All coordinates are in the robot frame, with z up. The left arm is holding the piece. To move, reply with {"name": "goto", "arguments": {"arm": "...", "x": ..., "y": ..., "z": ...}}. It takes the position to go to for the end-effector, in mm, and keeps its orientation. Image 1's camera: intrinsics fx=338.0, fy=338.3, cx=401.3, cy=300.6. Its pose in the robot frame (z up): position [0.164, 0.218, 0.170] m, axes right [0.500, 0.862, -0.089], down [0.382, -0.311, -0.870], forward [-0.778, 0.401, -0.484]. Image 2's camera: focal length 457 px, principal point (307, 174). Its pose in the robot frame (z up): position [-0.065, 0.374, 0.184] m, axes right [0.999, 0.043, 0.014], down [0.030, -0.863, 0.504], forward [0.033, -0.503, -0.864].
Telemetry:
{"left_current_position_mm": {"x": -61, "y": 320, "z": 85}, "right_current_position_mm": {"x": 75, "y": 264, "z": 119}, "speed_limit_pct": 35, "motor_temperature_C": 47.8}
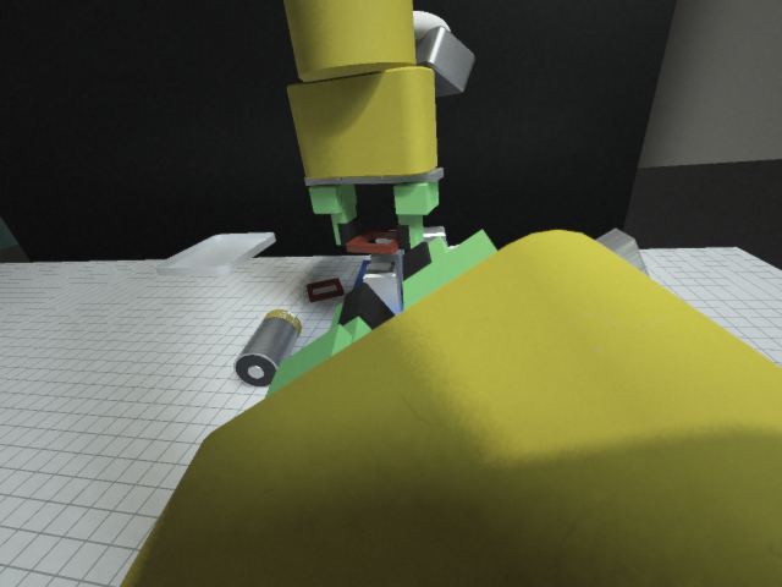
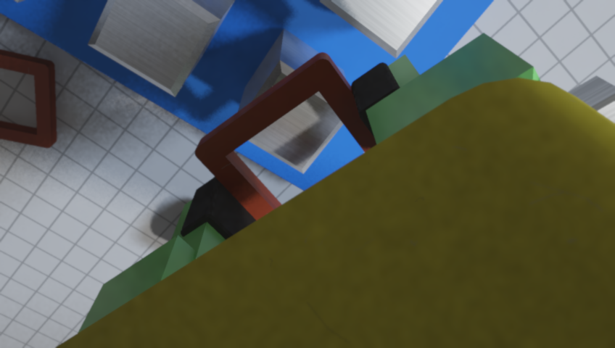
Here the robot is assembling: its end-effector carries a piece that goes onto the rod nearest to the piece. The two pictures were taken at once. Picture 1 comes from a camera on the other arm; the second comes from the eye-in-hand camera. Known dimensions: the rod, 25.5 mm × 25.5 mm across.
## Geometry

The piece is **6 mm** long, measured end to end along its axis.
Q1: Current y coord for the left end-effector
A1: 320
